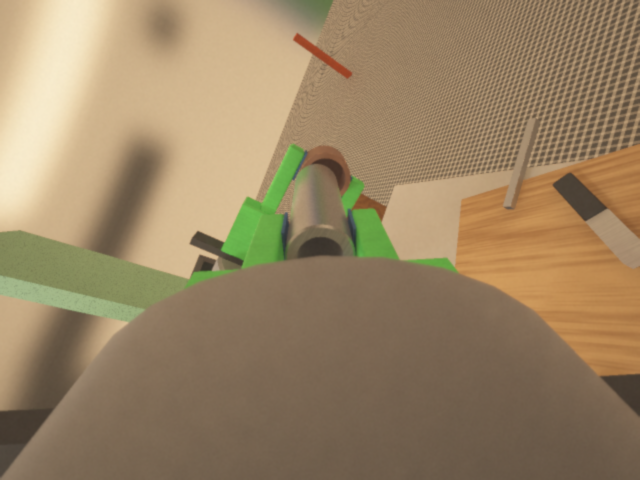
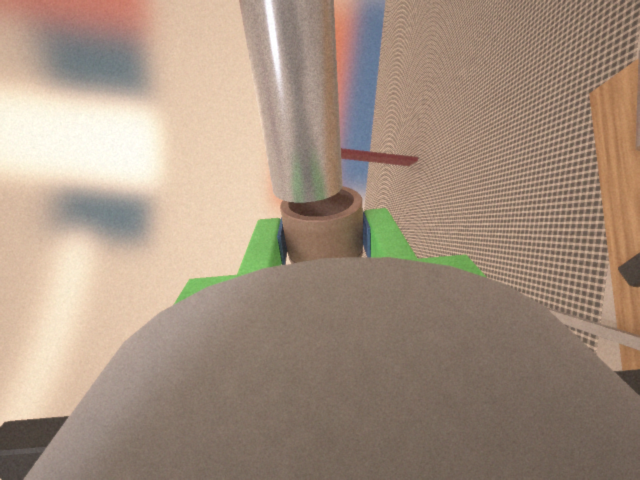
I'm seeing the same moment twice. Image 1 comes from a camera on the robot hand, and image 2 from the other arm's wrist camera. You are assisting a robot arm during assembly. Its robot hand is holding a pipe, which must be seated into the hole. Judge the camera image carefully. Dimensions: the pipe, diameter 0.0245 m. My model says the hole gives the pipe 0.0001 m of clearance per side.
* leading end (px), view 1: (316, 185)
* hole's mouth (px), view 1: (325, 178)
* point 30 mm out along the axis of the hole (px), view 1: (327, 195)
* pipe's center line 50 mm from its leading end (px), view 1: (318, 219)
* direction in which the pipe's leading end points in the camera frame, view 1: [-0.03, -0.46, 0.89]
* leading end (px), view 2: (307, 186)
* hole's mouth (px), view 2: (320, 200)
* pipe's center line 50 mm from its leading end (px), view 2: (288, 11)
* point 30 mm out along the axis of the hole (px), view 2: (313, 116)
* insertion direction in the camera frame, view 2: [0.08, 0.84, 0.54]
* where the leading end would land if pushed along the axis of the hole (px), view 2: (309, 206)
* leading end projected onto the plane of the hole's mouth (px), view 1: (315, 181)
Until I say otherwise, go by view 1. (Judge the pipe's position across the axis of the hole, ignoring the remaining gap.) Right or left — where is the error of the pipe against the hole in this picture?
Left
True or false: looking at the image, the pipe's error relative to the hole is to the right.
False
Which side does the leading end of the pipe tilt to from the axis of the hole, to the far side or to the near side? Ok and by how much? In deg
0°
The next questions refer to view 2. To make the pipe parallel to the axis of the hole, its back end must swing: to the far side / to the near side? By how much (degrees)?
0°
